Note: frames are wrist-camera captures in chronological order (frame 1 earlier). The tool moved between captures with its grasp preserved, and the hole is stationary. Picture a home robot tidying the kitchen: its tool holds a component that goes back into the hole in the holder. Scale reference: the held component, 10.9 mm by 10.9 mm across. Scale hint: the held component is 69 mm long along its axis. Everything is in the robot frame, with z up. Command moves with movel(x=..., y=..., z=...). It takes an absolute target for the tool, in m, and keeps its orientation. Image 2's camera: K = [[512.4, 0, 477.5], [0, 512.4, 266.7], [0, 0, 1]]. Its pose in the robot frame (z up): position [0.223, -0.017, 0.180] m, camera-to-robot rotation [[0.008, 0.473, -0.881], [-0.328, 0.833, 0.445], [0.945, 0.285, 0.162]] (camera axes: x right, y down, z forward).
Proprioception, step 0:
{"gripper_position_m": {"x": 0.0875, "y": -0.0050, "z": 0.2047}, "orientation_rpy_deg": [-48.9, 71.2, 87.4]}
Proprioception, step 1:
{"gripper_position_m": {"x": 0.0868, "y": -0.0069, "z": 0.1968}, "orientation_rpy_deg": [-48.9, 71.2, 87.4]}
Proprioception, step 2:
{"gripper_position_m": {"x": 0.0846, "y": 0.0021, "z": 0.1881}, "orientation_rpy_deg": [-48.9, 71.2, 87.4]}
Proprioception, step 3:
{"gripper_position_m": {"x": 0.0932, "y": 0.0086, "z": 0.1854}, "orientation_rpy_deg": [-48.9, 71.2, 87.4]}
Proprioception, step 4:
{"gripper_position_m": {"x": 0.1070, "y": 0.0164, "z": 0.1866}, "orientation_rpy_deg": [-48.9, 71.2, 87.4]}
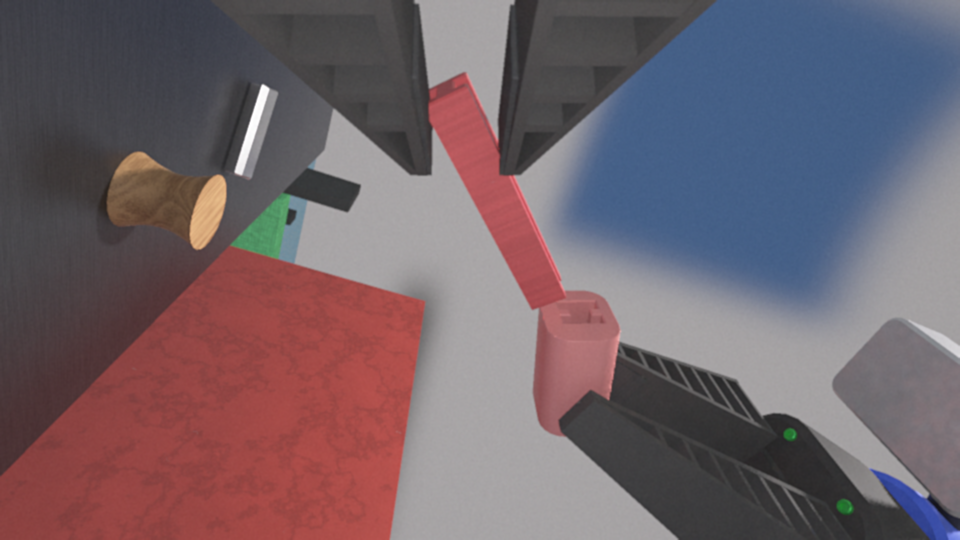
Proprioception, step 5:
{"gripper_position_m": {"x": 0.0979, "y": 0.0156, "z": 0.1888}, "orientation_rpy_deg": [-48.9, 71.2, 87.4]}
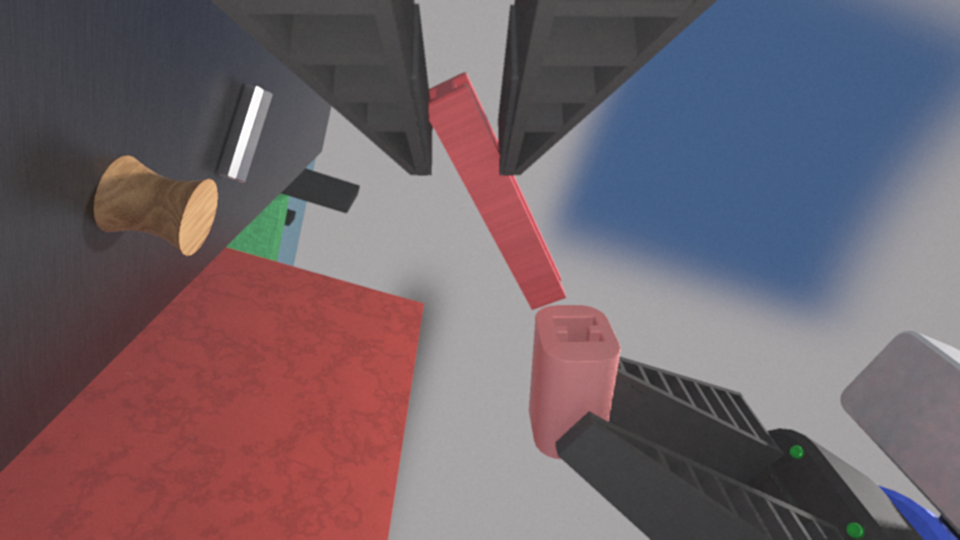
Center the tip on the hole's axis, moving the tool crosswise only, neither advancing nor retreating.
movel(x=0.1060, y=0.0127, z=0.1972)
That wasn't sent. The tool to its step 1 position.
movel(x=0.0868, y=-0.0069, z=0.1968)
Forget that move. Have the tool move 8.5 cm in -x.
movel(x=0.0129, y=0.0156, z=0.1888)
